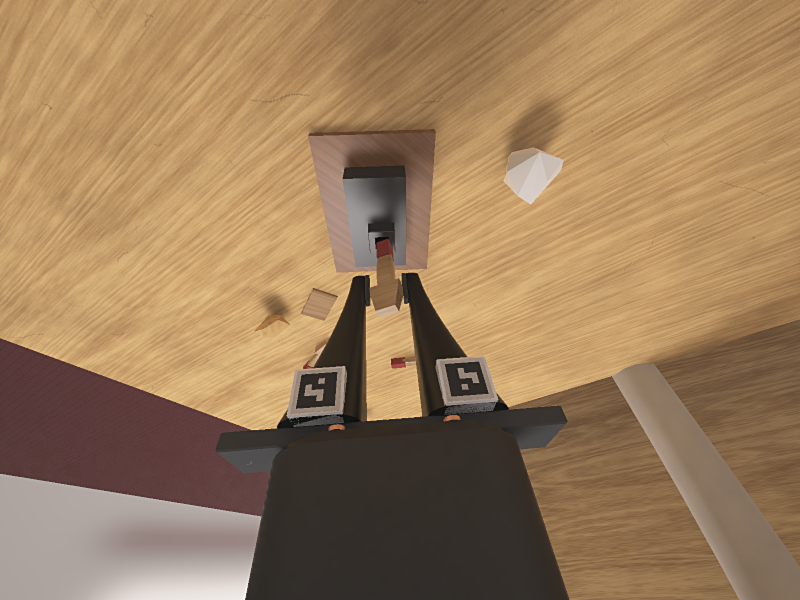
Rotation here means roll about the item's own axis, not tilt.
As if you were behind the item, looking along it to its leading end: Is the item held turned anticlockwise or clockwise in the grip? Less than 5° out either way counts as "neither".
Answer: anticlockwise
